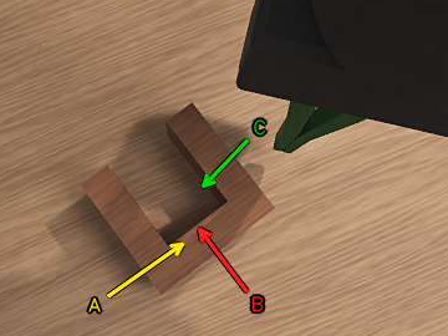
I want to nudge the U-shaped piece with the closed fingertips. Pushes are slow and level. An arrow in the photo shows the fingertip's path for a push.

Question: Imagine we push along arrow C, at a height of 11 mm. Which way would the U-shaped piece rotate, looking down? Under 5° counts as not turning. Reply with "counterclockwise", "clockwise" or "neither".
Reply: neither
